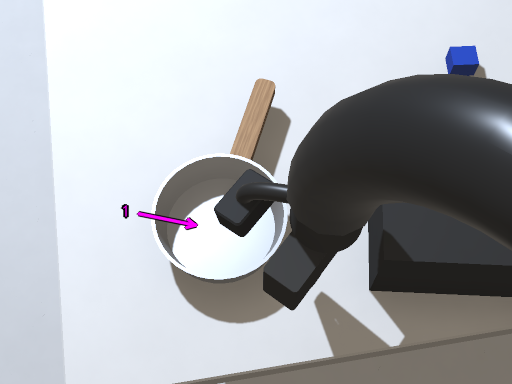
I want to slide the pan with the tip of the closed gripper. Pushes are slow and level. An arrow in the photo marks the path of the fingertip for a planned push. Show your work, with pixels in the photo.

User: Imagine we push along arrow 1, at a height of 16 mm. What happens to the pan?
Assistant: Center of mass: (222, 216)
Path: (139, 213) to (195, 225)
Looking along the push, its line passes 16 mm right of the center of mass.
Pushing on the right turns it counterclockwise.
Answer: It slides, and turns counterclockwise by about 5° (seen from above).
